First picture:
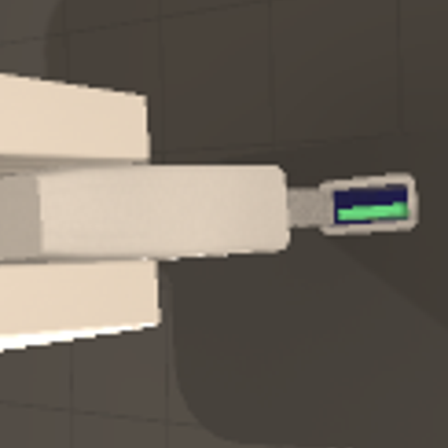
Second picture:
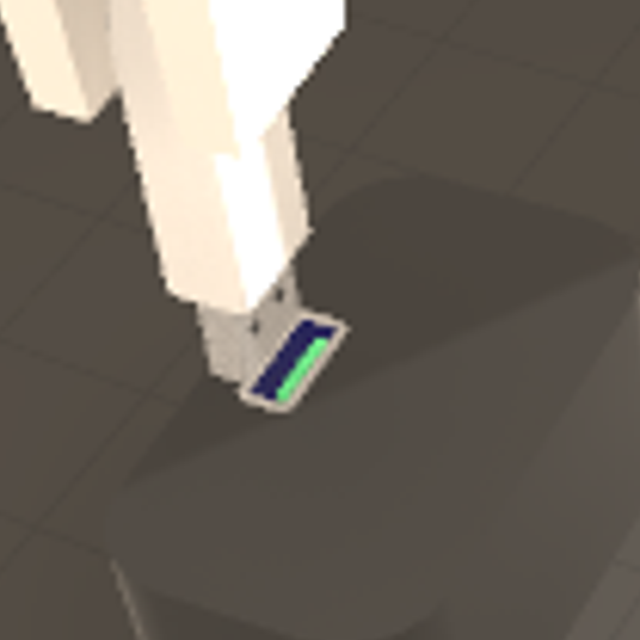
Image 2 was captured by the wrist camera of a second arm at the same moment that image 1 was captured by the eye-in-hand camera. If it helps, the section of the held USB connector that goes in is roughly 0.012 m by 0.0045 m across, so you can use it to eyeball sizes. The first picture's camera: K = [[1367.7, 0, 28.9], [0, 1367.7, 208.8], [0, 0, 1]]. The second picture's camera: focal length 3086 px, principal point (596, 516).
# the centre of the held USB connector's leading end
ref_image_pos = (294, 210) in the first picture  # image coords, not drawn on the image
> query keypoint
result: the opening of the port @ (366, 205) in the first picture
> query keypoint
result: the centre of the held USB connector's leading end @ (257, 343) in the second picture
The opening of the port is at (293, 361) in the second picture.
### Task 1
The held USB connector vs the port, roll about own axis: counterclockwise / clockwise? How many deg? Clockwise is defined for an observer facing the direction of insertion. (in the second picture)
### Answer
counterclockwise, 1°
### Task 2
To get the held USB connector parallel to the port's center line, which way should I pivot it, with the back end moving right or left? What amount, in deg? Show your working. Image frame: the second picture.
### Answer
Leading end at (257, 343)
20 mm back along its center line: (227, 206)
If it were straight, that would be at (221, 209)
The difference has a component of 7.2 px right
At about 9.73 px/mm, that's 7.2 / 9.73 = 0.7 mm
Its back end leans asin(0.7 / 20) = 2° that way, so its leading end points left
Answer: left, 2°
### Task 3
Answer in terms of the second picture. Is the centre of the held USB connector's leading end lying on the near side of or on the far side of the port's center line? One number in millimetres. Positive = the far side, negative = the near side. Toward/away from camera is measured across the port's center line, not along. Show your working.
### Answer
The second picture: leading end at (257, 343), port at (293, 361)
The first picture: leading end at (294, 210), port at (366, 205)
Let g be the gap along the axis, d the offset away from the second picture's camera, and s the offset to the right in the second picture
s ≈ -3.3 mm
In the second picture it looks 2.7 mm out along the axis: 0.71 g + 0.7 d = 2.7
In the first picture it looks 9.0 mm out along the axis: 0.54 g - 0.59 d - 0.59 s = 9.0
Solving: g = 8.2 mm, d = -4.5 mm
Answer: -4.5
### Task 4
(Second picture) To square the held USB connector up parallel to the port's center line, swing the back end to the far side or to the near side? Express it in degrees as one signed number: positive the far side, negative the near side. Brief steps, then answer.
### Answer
Leading end at (257, 343)
20 mm back along its center line: (227, 206)
If it were straight, that would be at (221, 209)
The difference has a component of 1.7 px to the far side
At about 6.51 px/mm, that's 1.7 / 6.51 = 0.3 mm
Its back end leans asin(0.3 / 20) = 1° that way, so its leading end points to the near side
Answer: -1
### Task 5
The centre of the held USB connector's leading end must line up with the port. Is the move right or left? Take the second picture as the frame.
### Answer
right
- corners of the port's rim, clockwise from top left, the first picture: (325, 190), (406, 182), (409, 220), (327, 226)
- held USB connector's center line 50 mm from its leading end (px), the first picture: (19, 218)
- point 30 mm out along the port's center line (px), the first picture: (220, 204)
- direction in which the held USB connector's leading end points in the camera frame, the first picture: [0.70, -0.02, 0.71]
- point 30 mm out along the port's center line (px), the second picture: (242, 161)
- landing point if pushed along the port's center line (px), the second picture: (271, 395)
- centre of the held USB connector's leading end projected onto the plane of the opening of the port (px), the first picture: (331, 210)
